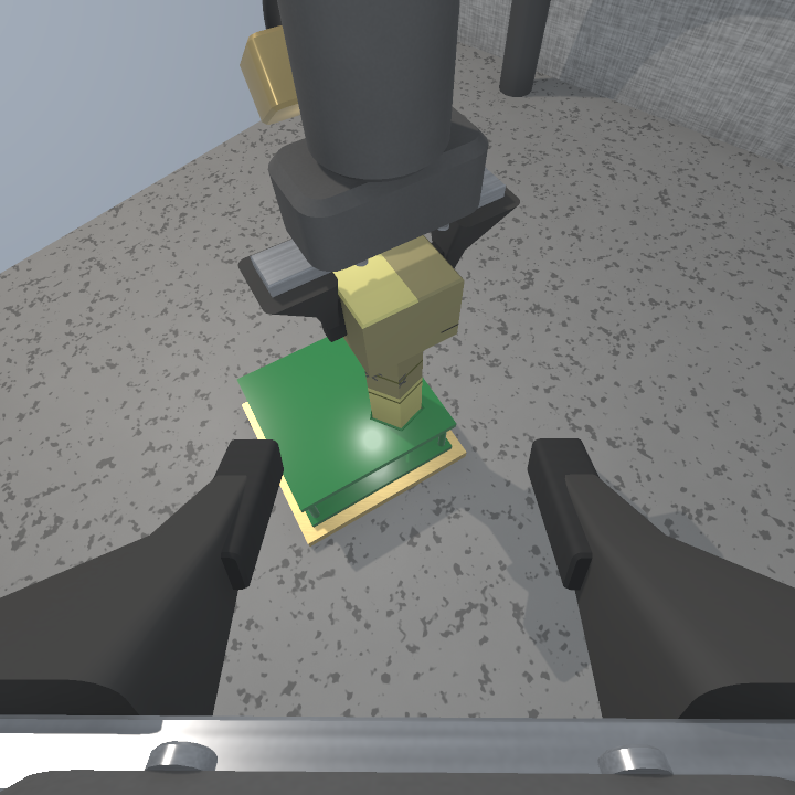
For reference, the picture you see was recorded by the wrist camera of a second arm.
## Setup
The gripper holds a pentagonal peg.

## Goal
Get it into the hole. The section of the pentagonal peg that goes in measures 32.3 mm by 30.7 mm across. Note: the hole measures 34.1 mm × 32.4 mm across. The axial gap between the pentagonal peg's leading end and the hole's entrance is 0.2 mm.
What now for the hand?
It's lined up and straight, so slide it straight in.
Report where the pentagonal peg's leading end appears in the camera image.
[395, 405]
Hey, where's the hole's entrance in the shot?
[395, 405]
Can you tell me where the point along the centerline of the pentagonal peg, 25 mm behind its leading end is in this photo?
[394, 385]
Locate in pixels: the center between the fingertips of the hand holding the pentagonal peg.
[389, 307]
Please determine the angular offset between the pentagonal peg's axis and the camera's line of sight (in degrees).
28°
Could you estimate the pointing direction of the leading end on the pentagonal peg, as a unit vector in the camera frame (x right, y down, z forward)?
[0.03, 0.49, 0.87]
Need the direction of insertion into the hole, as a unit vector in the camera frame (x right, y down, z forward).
[0.03, 0.49, 0.87]
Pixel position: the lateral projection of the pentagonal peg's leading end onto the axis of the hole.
[395, 405]
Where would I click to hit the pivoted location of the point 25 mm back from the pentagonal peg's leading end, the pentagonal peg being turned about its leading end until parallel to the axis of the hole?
[394, 385]
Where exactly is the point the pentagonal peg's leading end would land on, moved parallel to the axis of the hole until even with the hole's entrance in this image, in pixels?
[395, 405]
